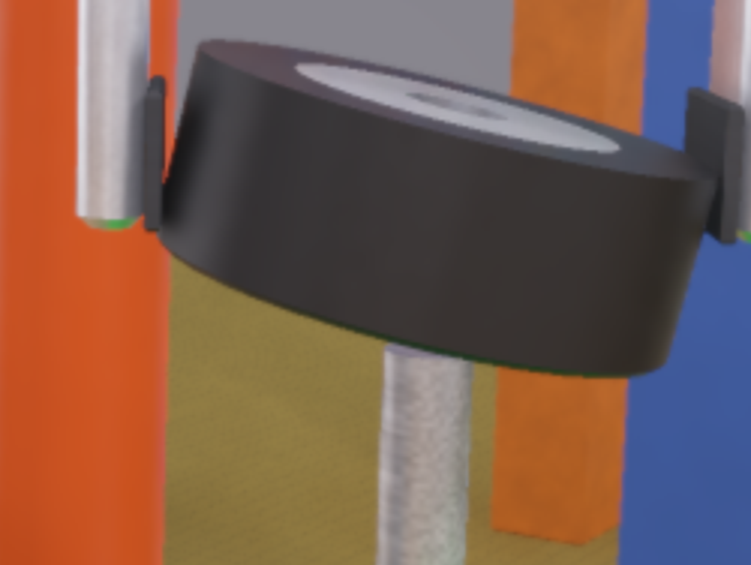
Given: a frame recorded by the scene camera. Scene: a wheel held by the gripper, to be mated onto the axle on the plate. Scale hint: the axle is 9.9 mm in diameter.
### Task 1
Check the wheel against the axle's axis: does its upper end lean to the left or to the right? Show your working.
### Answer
Bottom at (407, 295)
20 mm back along its center line: (454, 114)
If it were straight, that would be at (414, 109)
The difference has a component of 40.3 px to the right
At about 9.54 px/mm, that's 40.3 / 9.54 = 4.2 mm
Its upper end leans asin(4.2 / 20) = 12° that way, so its bottom points to the left
Answer: right
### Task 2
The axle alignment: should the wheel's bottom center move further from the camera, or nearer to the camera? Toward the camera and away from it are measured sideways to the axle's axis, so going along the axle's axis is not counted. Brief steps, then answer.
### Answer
Bottom at (407, 295), axle at (428, 349)
Gap along the axis ≈ 7.1 mm
Pushed straight on, it lands at (405, 360)
Its miss has a component of 11.9 px nearer to the camera
Scale that way ≈ 1.83 px/mm
Offset = 11.9 / 1.83 = 6.5 mm
Answer: further
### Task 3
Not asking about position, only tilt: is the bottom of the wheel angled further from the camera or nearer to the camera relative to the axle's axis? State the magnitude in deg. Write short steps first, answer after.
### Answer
If it were straight, the wheel would be seen about 80° from end-on
It's seen about 80° from end-on
Its upper end leans 80 - 80 = 0°
Answer: 0°
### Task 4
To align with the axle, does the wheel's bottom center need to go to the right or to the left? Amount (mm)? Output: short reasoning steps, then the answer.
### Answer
Bottom at (407, 295), axle at (428, 349)
Gap along the axis ≈ 7.1 mm
Pushed straight on, it lands at (405, 360)
Its miss has a component of 22.9 px to the left
Scale that way ≈ 9.25 px/mm
Offset = 22.9 / 9.25 = 2.5 mm
Answer: right, 2.5 mm
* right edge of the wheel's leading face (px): (664, 360)
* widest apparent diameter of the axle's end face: 90 px
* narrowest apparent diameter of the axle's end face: 18 px
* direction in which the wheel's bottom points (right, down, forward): [-0.23, 0.96, 0.19]
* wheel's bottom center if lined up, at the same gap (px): (431, 286)
